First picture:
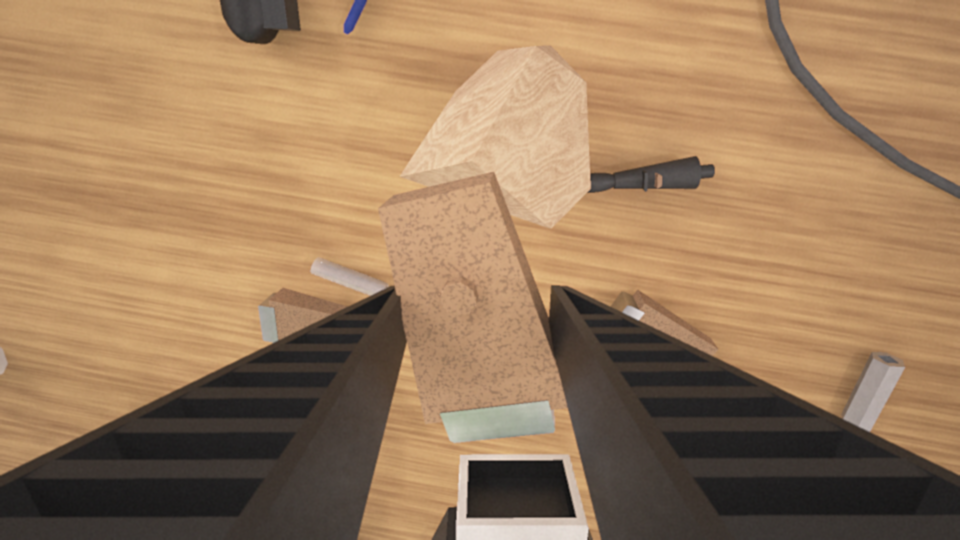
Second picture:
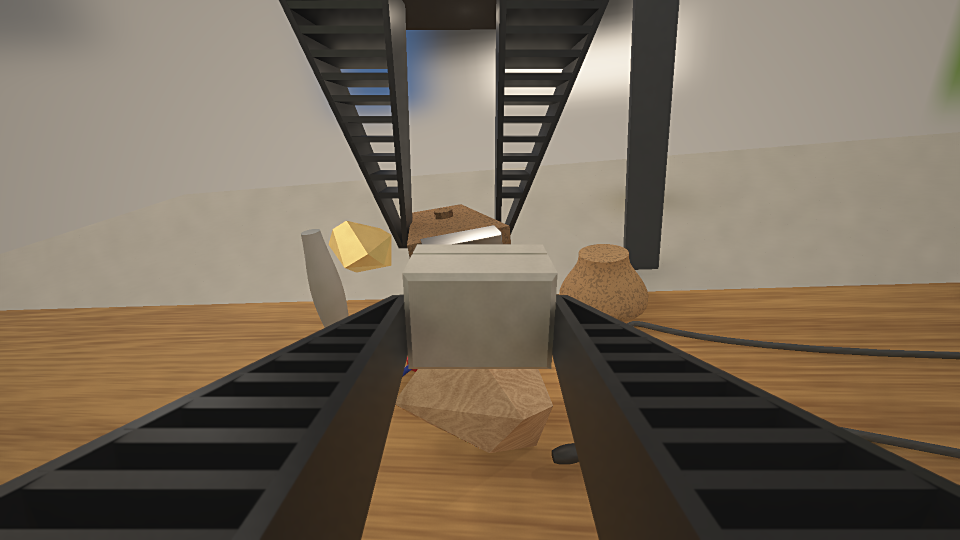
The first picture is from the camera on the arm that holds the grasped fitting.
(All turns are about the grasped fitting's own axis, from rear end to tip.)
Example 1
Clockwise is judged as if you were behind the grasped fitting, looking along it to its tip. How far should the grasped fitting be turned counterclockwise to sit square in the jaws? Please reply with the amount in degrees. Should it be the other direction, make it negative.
7
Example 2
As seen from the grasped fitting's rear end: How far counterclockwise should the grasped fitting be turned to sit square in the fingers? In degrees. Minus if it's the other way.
7
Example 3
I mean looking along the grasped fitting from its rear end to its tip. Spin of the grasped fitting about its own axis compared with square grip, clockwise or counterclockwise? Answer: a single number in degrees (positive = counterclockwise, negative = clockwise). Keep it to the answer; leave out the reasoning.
-7
